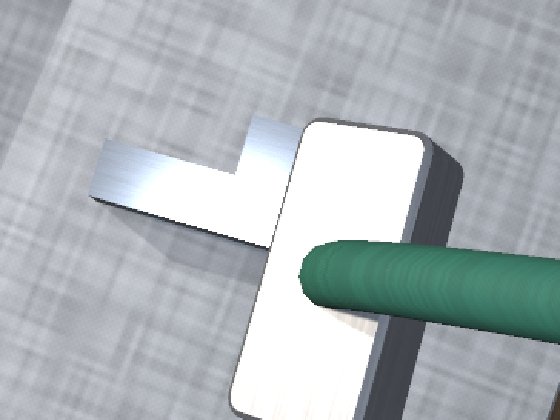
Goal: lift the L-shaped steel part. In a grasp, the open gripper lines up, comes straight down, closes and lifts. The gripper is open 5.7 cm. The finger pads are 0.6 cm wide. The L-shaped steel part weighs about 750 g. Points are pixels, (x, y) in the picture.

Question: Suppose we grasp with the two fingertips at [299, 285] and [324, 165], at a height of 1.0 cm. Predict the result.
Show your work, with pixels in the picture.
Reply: Way in: clear.
Between the pads: nothing. They close 0.9 cm to the side of it.
Answer: The fingers miss it, and close on air.
